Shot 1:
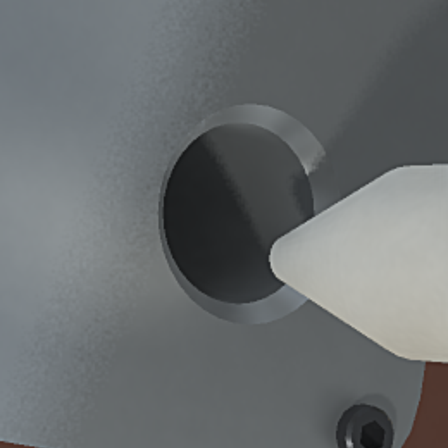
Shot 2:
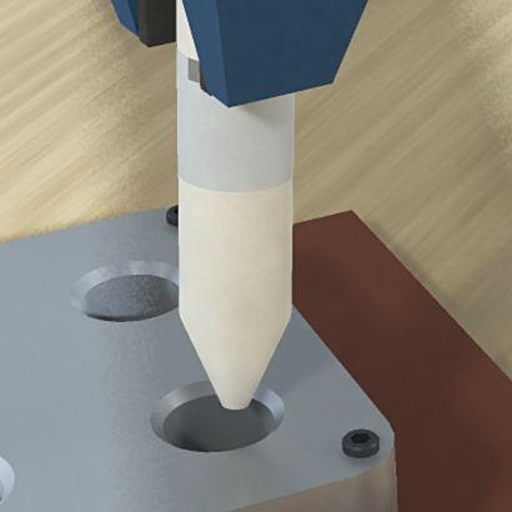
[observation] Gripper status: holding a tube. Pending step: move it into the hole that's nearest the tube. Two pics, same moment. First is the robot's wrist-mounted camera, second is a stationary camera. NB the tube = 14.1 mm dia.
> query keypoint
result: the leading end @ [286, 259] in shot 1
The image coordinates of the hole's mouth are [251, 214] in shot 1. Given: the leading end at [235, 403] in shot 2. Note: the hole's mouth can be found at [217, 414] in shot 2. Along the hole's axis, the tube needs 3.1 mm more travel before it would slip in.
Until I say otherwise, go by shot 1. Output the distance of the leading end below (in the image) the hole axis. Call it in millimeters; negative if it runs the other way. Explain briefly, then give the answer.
Leading end at [286, 259], hole at [251, 214]
Gap along the axis ≈ 3.1 mm
Pushed straight in, it lands at [261, 256]
Its miss has a component of 41.1 px down in the image
Scale that way ≈ 12.48 px/mm
Offset = 41.1 / 12.48 = 3.3 mm
=> 3.3
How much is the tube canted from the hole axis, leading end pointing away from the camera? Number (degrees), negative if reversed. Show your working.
If it were straight, the tube would be seen about 39° from end-on
It's seen about 45° from end-on
Its tail end leans 45 - 39 = 6° farther from the camera, so its leading end points closer to the camera
=> -6
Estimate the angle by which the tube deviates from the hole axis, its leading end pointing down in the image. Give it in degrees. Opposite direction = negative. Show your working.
Leading end at [286, 259]
10 mm back along its center line: [387, 261]
If it were straight, that would be at [375, 269]
The difference has a component of 8.7 px up in the image
At about 13.54 px/mm, that's 8.7 / 13.54 = 0.6 mm
Its tail end leans asin(0.6 / 10) = 3° that way, so its leading end points down in the image
=> 3
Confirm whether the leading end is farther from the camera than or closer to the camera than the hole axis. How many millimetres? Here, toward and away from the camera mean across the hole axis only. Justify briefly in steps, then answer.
Shot 1: leading end at [286, 259], hole at [251, 214]
Shot 2: leading end at [235, 403], hole at [217, 414]
Let g be the gap along the axis, d the offset away from shot 1's camera, and s the offset downward in shot 1
s ≈ 3.3 mm
In shot 1 it looks 2.8 mm out along the axis: 0.61 g + 0.79 d - 0.01 s = 2.8
In shot 2 it looks 2.4 mm across the axis (right is positive): 0.92 d + 0.39 s = 2.4
Solving: g = 3.1 mm, d = 1.2 mm
=> 1.2 mm farther
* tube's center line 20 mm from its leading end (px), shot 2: [235, 260]
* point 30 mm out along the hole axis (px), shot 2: [198, 210]
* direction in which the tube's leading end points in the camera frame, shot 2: [-0.02, 0.90, 0.43]
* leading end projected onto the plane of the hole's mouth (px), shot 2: [237, 423]
